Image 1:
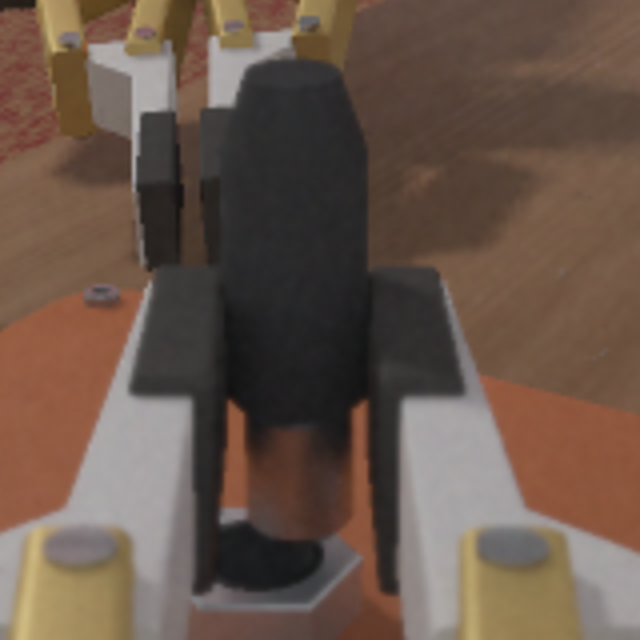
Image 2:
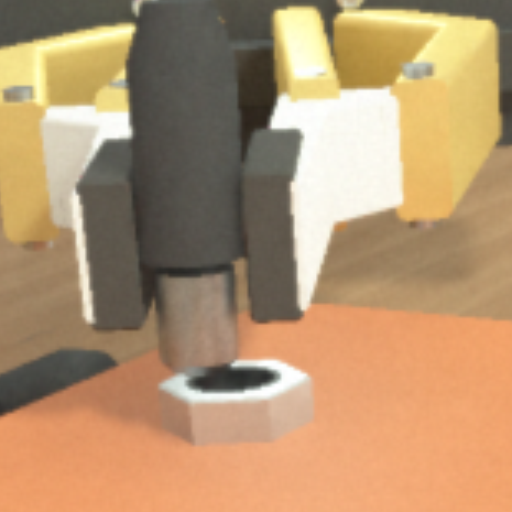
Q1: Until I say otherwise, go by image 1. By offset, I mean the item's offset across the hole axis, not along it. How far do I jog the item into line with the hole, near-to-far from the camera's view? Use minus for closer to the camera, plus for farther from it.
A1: -1.6 mm
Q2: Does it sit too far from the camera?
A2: Yes.
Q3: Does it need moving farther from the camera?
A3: No.
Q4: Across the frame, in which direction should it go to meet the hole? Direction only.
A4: left
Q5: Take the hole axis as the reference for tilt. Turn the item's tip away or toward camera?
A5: toward
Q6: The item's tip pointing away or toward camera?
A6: away
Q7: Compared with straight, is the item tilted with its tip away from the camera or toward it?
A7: It's tilted with its tip away from the camera.
